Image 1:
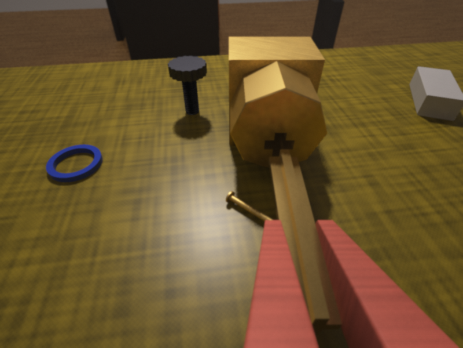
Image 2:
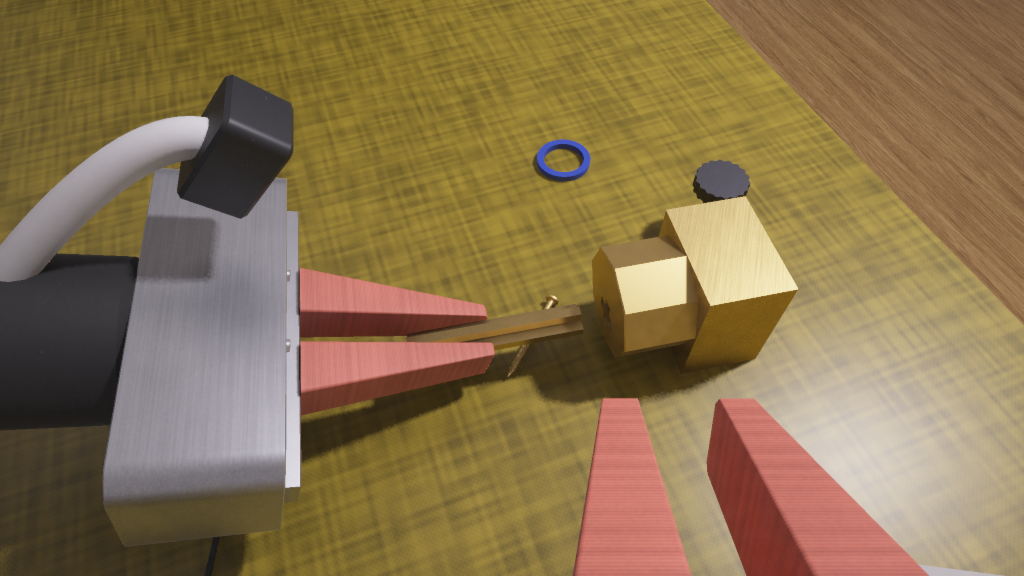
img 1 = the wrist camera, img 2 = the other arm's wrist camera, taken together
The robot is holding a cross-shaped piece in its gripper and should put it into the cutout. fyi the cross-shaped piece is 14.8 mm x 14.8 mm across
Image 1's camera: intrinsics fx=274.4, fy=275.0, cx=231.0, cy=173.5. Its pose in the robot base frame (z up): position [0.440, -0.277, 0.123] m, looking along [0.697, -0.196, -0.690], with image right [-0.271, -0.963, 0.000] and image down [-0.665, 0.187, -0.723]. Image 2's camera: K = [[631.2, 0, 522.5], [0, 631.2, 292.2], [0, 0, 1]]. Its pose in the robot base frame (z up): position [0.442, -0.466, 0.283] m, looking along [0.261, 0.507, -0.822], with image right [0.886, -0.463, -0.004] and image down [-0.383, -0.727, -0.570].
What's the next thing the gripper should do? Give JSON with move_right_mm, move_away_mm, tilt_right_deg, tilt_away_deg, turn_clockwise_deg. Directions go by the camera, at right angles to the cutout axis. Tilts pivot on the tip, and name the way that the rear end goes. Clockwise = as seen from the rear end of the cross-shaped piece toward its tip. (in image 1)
{"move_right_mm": -0.2, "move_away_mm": 0.1, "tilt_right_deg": 0, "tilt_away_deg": 0, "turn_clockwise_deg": 0}
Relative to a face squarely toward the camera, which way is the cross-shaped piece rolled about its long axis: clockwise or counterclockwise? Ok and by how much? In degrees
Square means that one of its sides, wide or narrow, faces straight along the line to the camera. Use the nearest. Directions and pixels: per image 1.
Clockwise, 16 degrees
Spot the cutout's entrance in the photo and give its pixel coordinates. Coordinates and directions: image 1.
(279, 144)
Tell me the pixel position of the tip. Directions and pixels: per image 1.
(282, 160)
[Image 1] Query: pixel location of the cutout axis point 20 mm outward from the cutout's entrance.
(284, 168)
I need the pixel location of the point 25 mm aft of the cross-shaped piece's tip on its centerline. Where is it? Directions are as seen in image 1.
(290, 194)
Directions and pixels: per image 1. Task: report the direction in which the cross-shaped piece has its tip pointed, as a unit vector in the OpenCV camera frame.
[0.00, -0.69, 0.72]
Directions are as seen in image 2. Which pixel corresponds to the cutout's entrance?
(606, 313)
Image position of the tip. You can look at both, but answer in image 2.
(579, 318)
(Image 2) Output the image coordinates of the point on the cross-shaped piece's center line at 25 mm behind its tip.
(528, 328)
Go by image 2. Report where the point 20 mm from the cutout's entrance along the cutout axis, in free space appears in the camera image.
(566, 321)
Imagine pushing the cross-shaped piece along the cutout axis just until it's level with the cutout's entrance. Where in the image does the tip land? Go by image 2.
(606, 313)
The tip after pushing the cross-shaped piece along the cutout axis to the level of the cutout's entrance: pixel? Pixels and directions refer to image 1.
(279, 144)
